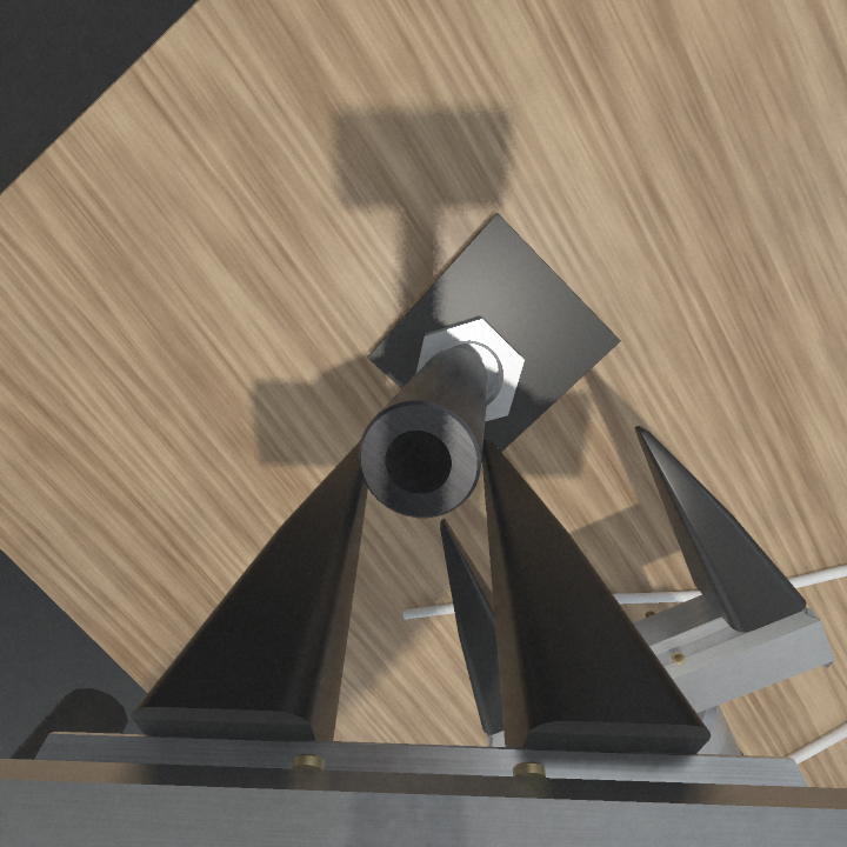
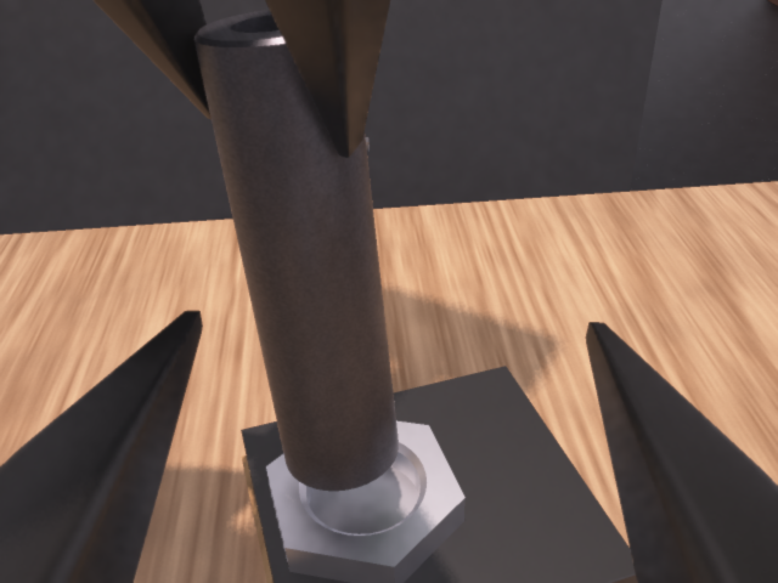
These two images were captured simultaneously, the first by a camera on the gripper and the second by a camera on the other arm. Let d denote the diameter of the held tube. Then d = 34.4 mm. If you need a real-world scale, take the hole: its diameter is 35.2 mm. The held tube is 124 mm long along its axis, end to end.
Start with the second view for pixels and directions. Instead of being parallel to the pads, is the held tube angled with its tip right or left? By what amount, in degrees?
right, 7.3 deg
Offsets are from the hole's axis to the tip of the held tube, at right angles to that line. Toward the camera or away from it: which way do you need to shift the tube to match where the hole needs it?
Toward
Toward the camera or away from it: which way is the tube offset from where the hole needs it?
Away
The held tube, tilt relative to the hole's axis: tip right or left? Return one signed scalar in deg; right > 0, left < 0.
+2.7
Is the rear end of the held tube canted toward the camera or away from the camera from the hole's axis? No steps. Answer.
away
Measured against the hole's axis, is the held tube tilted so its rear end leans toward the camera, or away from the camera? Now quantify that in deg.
away, 4.8 deg
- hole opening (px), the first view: [467, 376]
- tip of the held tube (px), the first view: [454, 381]
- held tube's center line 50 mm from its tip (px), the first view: [445, 402]
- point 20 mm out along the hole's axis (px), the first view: [468, 385]
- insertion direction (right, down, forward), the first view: [0.06, -0.30, 0.95]
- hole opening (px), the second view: [362, 481]
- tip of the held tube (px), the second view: [342, 448]
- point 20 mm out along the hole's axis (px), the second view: [359, 435]
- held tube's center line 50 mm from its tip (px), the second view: [319, 309]
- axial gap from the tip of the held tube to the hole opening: 11.3 mm
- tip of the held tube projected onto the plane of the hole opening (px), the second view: [344, 474]
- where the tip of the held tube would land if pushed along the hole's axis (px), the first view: [454, 376]
